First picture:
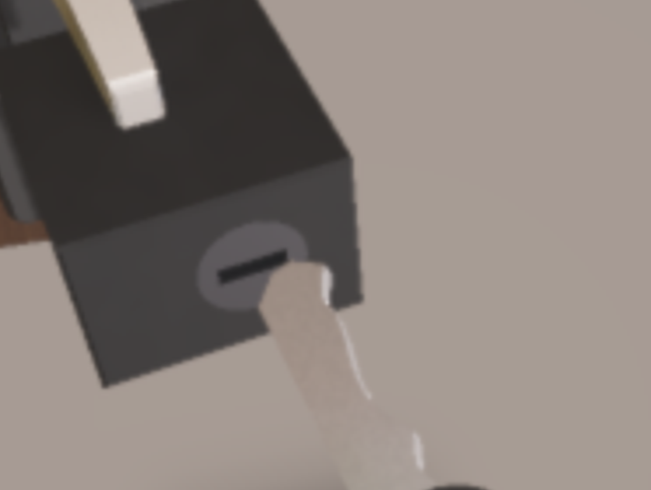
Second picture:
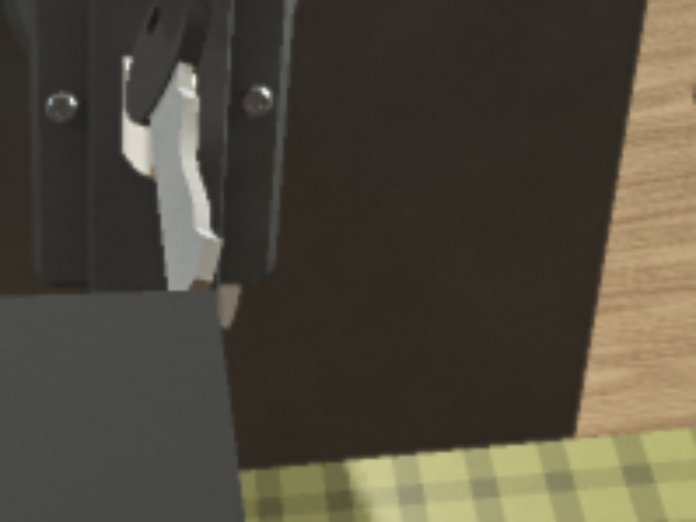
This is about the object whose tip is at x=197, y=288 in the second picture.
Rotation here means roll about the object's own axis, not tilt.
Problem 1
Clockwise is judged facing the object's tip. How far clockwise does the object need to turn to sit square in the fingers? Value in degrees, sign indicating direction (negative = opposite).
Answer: -22
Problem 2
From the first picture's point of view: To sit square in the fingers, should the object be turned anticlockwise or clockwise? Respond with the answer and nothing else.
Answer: clockwise
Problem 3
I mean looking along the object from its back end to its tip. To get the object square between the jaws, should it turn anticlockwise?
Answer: no
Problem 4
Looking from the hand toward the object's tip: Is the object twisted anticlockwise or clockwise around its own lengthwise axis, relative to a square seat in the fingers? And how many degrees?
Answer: anticlockwise, 22 degrees
